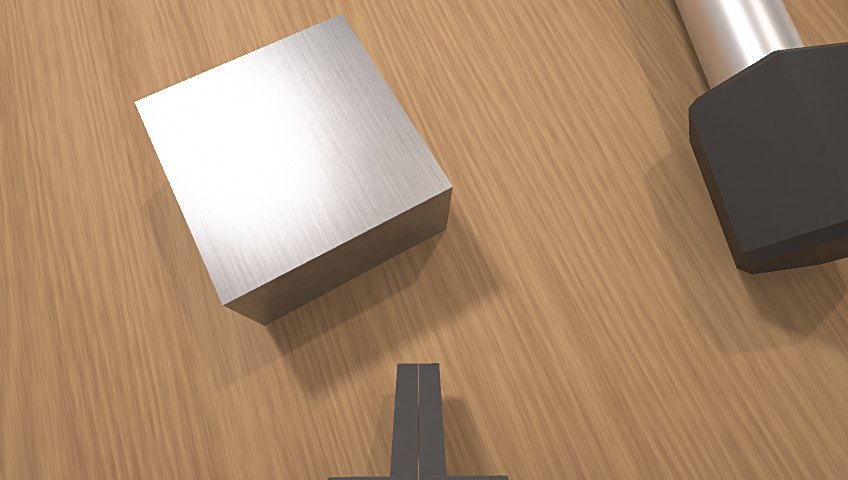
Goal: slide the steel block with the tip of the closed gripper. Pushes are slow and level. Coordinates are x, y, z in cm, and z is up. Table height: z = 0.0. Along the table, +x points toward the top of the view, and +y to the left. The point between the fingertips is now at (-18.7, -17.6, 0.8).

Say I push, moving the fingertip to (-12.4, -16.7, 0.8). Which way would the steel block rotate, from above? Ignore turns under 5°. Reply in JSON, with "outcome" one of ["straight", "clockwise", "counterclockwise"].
{"outcome": "counterclockwise"}

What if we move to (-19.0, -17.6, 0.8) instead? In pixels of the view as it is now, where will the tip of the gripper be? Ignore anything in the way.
(418, 396)

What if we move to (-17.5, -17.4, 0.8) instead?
(410, 337)
